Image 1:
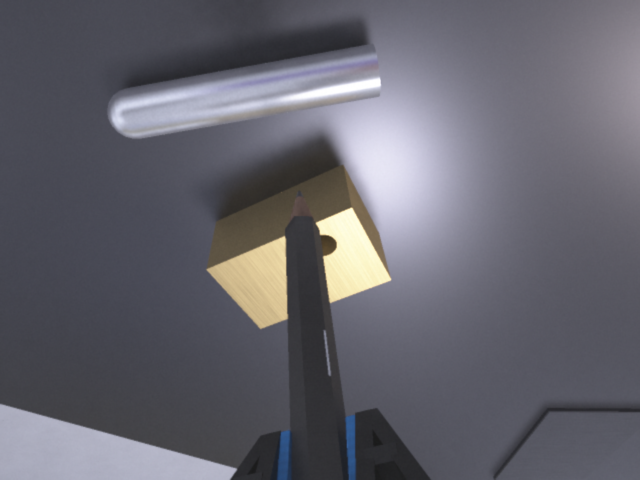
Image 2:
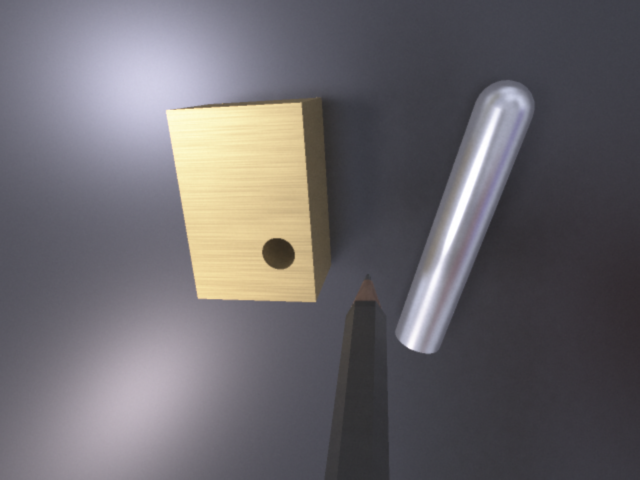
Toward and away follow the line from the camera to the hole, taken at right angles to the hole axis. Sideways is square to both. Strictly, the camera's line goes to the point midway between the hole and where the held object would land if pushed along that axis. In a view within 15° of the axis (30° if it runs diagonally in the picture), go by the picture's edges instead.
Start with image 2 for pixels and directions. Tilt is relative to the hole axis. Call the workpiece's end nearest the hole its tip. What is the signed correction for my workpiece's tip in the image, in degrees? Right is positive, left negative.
4.3°
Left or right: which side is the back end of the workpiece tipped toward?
Right
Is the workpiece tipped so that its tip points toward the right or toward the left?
Its tip points toward the left.
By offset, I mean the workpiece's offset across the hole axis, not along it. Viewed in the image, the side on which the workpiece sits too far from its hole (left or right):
Right
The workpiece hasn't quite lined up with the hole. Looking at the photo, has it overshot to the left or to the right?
It has overshot to the right.
